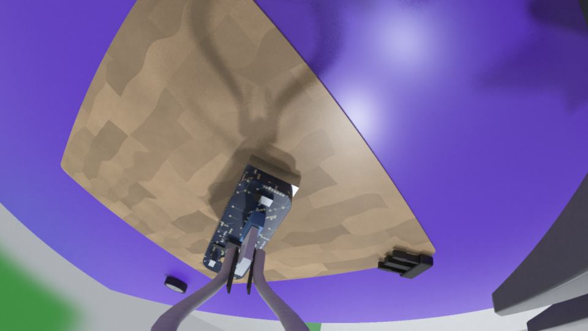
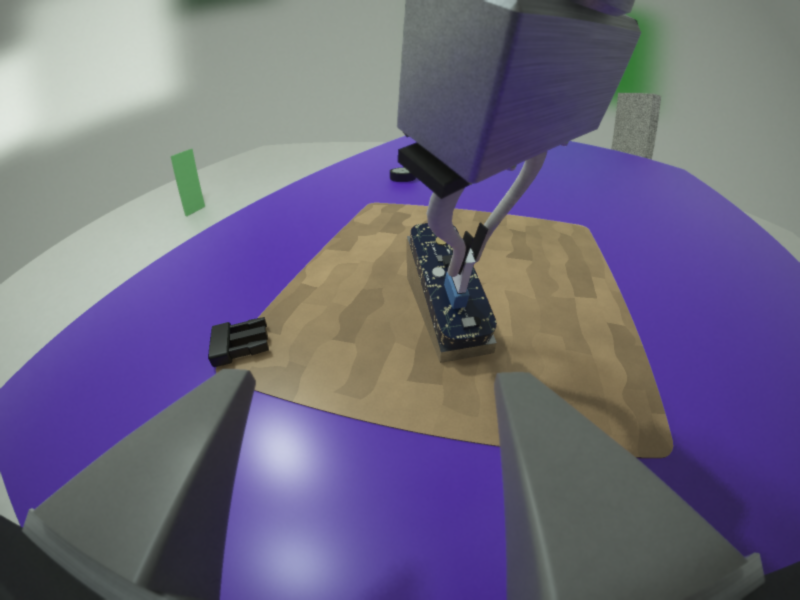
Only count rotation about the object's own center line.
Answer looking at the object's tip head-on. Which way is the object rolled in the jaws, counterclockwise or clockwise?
counterclockwise
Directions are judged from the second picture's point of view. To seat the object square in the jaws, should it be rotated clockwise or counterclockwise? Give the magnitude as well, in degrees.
27° counterclockwise
